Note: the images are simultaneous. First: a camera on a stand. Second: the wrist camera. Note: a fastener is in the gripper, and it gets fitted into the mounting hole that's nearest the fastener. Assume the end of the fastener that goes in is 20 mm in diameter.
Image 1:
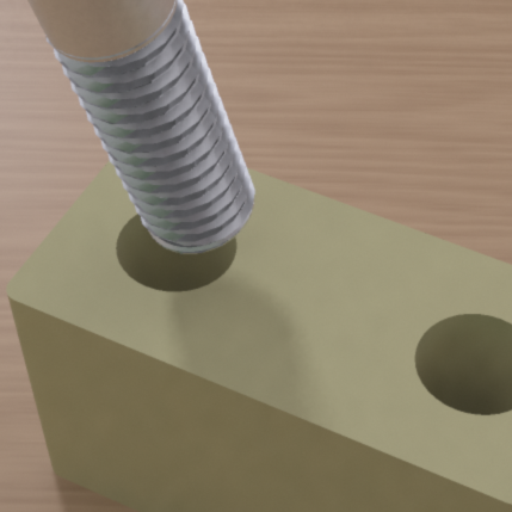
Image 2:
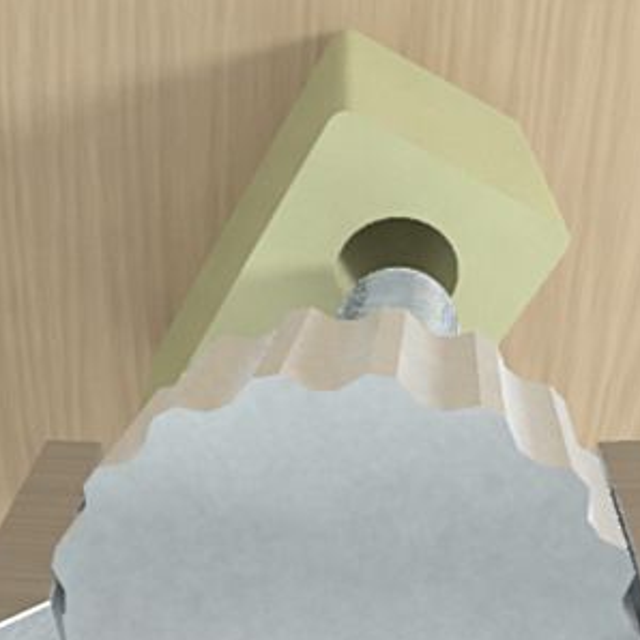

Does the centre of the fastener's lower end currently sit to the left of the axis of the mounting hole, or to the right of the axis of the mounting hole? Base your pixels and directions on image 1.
right
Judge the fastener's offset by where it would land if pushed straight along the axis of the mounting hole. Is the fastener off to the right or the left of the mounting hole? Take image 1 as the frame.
It's off to the right.
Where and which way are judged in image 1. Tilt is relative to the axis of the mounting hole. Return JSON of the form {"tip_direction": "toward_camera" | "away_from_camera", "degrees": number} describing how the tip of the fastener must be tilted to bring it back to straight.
{"tip_direction": "toward_camera", "degrees": 5}
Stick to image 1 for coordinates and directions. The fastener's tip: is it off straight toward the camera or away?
Away, by 5°.
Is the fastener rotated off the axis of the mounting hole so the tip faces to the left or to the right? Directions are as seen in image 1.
right
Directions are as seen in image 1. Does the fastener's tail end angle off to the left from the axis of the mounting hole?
yes
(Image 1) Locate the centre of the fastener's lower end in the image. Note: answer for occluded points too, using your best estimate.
(200, 209)
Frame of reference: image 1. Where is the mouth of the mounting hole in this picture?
(176, 245)
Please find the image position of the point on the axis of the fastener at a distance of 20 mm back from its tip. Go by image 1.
(165, 130)
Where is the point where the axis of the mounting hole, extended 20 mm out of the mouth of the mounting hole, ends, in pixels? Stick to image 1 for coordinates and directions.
(169, 161)
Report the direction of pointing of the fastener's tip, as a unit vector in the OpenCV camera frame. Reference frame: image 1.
[0.20, 0.45, 0.87]
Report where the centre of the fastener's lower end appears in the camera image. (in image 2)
(398, 323)
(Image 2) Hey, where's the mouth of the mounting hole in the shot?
(397, 273)
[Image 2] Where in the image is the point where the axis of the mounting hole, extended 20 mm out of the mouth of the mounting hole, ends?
(402, 332)
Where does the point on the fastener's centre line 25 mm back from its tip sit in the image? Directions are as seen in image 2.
(389, 372)
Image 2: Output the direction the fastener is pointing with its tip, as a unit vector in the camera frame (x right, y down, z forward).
[0.09, -0.21, 0.97]
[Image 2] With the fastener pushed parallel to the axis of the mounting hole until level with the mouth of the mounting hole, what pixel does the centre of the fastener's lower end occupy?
(395, 297)
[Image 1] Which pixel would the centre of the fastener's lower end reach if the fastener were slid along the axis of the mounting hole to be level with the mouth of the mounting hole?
(202, 245)
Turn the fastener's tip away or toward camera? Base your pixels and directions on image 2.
toward
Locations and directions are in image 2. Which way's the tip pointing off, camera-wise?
Away from the camera.
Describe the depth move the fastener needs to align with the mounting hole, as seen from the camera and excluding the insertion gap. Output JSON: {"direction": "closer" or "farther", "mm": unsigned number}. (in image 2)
{"direction": "closer", "mm": 5}
